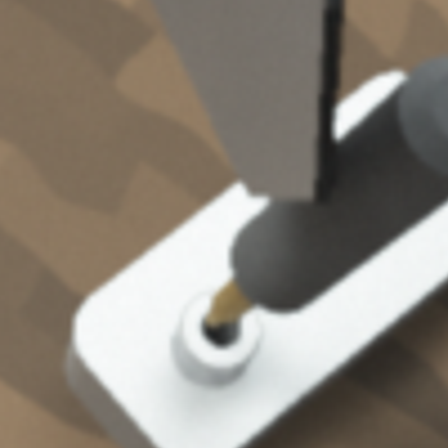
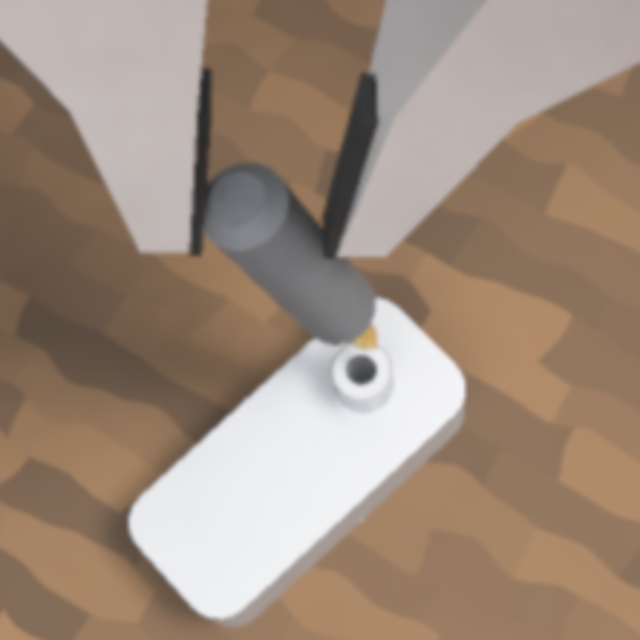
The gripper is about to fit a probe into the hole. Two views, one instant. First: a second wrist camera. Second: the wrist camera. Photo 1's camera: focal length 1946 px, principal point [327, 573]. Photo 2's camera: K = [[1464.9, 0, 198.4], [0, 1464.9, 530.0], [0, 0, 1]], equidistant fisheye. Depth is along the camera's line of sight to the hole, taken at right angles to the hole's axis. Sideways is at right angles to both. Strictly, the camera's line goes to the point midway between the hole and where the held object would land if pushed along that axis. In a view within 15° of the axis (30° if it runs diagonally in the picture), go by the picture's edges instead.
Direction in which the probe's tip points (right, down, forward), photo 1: [-0.40, 0.16, 0.90]
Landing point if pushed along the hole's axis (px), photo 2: [377, 360]

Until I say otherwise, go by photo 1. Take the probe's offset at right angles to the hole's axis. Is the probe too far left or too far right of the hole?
left

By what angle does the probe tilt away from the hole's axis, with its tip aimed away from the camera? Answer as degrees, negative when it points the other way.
-5

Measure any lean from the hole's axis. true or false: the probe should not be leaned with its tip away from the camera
false
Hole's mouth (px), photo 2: [361, 369]
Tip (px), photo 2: [375, 347]
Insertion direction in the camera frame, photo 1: [-0.21, 0.17, 0.96]
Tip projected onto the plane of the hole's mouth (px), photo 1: [199, 338]

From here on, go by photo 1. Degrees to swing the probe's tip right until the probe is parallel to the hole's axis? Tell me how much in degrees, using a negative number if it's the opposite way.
10

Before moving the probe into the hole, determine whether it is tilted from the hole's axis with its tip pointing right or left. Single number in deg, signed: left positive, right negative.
10
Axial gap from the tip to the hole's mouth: 6.8 mm

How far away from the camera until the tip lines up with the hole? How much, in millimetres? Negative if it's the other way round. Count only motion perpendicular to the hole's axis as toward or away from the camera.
2.3
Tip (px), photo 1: [208, 321]
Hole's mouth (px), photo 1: [221, 328]
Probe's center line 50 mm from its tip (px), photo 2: [269, 233]
